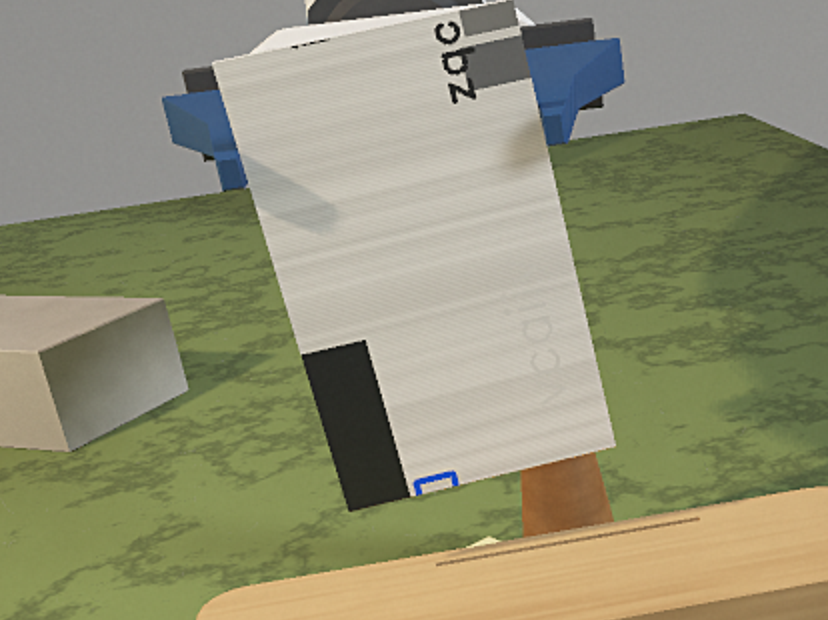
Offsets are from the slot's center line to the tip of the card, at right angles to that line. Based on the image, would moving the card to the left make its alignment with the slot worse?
Yes
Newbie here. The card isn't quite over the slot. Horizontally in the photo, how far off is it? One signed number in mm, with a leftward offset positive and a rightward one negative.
+14.8 mm
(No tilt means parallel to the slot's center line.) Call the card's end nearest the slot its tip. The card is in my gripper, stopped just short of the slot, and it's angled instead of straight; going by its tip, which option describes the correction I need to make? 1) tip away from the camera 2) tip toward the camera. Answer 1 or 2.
1
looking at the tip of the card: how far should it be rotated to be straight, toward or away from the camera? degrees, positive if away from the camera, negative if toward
+5°
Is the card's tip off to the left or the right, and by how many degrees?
The right, 5°
